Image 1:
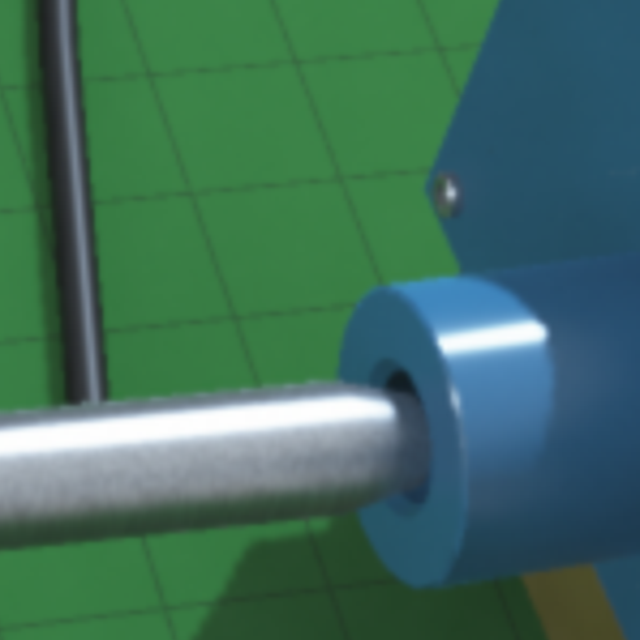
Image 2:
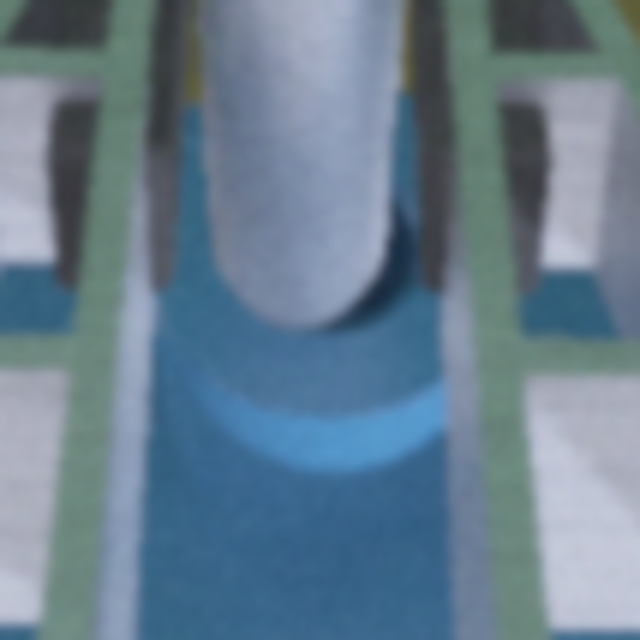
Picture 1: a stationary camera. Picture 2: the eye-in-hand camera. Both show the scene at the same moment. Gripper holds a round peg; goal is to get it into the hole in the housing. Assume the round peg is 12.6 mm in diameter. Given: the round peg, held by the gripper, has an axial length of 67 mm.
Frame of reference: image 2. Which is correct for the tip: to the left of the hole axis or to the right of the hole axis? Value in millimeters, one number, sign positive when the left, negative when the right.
2.7
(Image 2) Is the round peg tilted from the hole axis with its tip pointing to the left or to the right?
Left
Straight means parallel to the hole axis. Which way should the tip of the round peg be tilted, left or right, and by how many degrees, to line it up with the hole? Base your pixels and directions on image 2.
Right, 2 degrees
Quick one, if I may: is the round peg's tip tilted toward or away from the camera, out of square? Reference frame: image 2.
Away
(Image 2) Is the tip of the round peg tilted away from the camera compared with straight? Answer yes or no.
yes
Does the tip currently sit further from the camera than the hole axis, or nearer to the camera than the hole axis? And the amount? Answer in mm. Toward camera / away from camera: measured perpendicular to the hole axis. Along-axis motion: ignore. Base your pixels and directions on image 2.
Nearer, 3.1 mm
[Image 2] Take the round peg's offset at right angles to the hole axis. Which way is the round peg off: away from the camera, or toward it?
toward
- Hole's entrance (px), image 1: (397, 438)
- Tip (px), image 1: (411, 440)
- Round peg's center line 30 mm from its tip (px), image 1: (104, 471)
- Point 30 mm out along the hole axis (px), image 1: (94, 482)
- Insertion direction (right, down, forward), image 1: [0.97, -0.14, 0.22]
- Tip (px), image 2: (297, 277)
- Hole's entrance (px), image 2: (330, 240)
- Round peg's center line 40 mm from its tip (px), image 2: (299, 16)
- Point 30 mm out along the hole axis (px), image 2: (323, 40)
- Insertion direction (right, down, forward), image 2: [0.03, 0.53, 0.85]
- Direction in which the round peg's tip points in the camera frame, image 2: [0.00, 0.51, 0.86]
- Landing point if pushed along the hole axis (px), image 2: (297, 279)
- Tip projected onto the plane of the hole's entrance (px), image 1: (414, 440)
